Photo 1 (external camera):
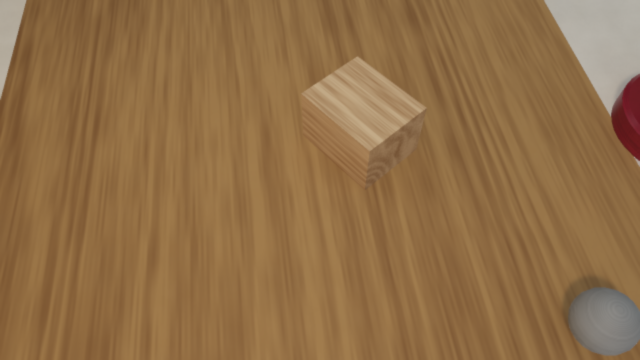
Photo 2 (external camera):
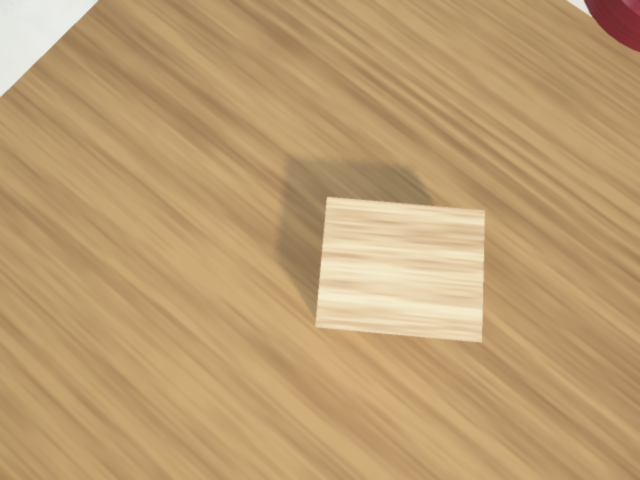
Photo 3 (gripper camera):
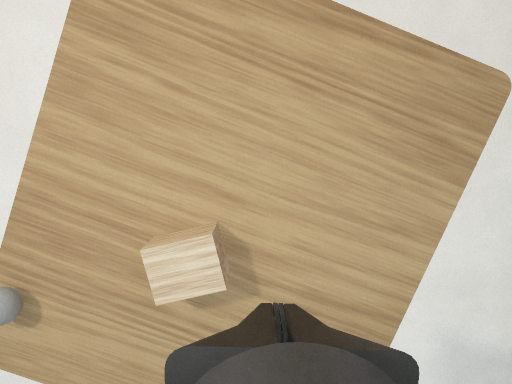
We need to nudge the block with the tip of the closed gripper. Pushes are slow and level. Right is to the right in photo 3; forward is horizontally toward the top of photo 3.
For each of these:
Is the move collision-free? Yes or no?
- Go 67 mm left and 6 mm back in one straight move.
Yes
